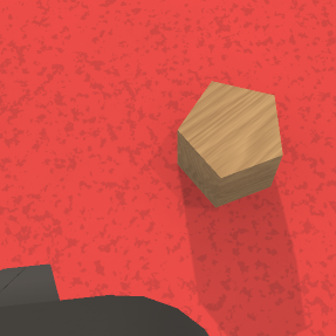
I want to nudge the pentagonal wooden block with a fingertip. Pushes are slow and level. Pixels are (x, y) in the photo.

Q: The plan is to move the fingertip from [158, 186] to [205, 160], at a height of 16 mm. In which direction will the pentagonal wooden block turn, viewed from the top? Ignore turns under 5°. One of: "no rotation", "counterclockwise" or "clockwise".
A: no rotation
